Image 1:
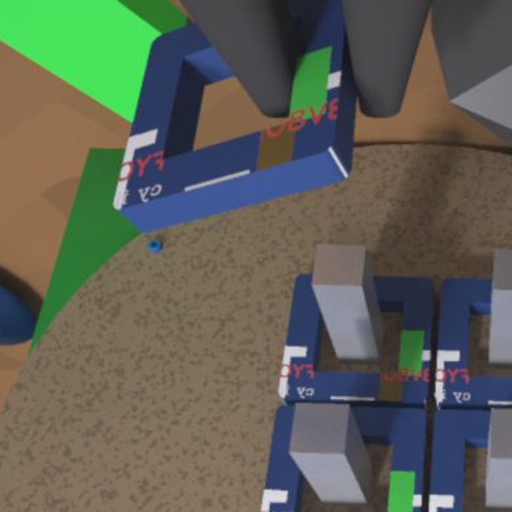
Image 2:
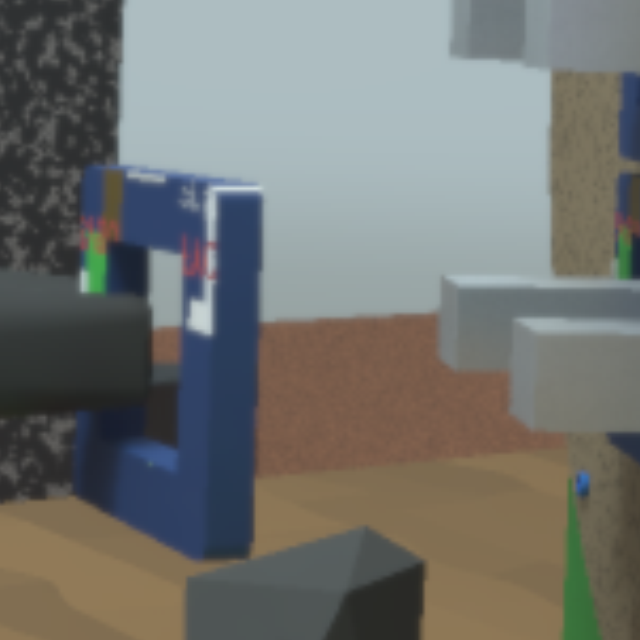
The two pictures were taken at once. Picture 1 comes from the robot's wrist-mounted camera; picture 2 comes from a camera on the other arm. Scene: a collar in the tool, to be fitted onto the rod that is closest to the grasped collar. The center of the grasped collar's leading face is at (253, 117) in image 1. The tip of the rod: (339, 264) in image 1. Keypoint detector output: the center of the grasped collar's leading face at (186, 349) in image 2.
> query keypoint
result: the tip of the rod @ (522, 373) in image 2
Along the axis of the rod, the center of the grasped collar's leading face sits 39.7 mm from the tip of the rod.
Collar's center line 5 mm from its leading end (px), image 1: (234, 90)
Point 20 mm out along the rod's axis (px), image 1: (319, 196)
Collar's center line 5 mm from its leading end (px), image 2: (144, 350)
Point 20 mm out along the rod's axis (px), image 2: (351, 370)
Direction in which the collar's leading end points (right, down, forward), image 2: [0.91, 0.03, 0.41]
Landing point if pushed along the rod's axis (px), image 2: (538, 356)
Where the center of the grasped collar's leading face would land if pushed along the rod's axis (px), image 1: (309, 274)
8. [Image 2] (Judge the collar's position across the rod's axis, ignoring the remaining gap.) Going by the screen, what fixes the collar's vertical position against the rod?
Bring it lower
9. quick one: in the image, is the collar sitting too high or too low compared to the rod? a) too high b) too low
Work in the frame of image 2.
a
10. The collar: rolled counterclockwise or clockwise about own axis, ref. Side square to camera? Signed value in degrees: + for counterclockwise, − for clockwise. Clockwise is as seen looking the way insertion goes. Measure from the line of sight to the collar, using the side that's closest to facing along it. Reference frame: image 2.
-8
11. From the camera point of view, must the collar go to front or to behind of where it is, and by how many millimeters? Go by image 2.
To behind, 6.8 mm
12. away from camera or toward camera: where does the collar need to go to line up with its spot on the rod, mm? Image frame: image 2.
away from camera, 6.8 mm
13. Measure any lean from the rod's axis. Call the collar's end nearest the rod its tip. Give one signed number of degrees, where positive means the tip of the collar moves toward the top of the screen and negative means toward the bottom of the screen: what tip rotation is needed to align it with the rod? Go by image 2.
-2
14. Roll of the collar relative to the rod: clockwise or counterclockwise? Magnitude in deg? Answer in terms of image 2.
Counterclockwise, 2 deg
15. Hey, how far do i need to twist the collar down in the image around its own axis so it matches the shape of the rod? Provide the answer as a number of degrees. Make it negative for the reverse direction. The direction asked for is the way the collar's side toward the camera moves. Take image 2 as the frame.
2
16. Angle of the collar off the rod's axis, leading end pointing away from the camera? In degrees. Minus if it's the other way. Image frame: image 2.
17
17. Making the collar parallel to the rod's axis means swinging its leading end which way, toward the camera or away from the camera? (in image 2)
Toward
